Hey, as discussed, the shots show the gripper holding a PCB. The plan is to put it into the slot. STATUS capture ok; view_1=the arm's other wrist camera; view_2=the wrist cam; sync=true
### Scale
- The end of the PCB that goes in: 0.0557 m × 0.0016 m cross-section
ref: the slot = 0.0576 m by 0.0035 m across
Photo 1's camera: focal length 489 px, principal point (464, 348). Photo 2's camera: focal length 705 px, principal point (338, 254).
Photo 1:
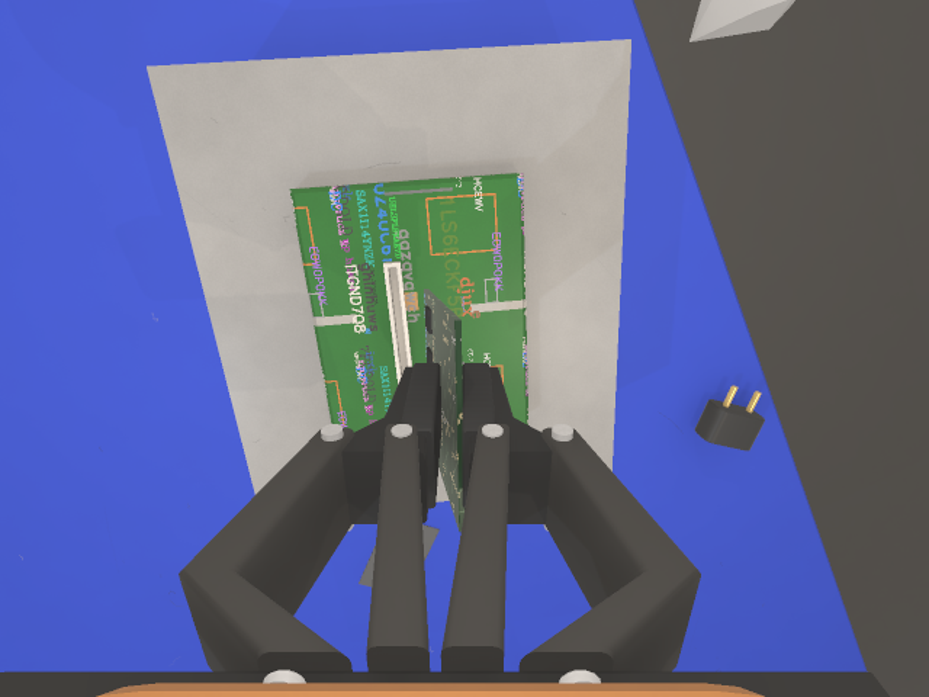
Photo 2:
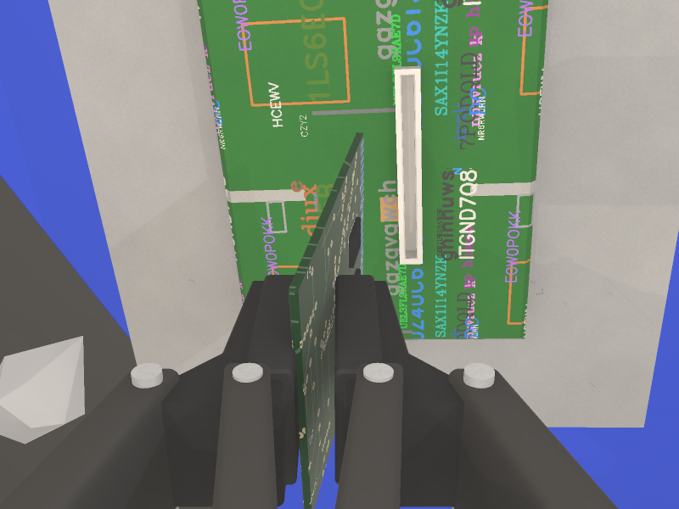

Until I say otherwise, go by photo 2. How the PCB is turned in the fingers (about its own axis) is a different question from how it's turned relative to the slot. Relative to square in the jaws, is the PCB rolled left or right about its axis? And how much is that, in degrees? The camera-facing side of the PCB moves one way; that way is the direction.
1 deg left
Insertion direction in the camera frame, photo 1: [-0.08, -0.34, 0.94]
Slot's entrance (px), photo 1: (399, 332)
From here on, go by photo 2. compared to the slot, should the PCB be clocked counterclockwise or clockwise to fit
counterclockwise
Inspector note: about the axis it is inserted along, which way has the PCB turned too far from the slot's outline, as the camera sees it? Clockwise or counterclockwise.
clockwise
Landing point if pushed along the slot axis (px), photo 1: (427, 330)
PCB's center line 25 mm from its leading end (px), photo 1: (439, 387)
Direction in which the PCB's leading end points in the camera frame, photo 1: [-0.20, -0.24, 0.95]
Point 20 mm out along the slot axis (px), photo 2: (409, 200)
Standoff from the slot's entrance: 42.7 mm
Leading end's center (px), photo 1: (428, 366)
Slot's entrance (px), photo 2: (409, 173)
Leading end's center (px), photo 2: (360, 238)
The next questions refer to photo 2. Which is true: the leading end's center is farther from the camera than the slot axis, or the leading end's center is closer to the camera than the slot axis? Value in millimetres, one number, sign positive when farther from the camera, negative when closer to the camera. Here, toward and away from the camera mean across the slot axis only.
0.8
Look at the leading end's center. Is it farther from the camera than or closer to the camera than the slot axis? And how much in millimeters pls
0.8 mm farther
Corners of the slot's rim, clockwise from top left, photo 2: (401, 76), (413, 75), (416, 258), (405, 259)
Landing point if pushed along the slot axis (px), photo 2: (368, 173)
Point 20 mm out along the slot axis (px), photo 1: (397, 347)
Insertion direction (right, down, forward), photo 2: [0.08, -0.47, 0.88]
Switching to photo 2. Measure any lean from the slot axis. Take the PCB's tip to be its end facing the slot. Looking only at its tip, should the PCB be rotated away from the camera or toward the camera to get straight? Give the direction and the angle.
Away from the camera, 6°
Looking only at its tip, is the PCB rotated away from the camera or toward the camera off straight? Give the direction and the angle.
Toward the camera, 6°
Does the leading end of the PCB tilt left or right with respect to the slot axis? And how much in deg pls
7 deg right
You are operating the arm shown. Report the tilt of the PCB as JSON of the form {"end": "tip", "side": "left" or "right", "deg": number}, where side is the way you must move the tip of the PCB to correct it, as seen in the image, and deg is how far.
{"end": "tip", "side": "left", "deg": 7}
